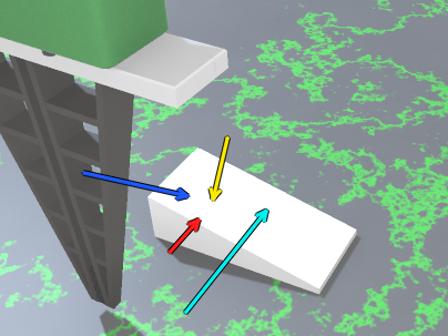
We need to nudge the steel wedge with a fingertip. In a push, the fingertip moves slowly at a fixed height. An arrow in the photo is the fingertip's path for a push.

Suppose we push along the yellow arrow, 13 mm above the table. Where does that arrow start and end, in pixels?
From (227, 137) to (213, 198)

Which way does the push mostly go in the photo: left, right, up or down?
down

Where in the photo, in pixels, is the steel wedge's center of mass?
(234, 215)

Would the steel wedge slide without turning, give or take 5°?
No
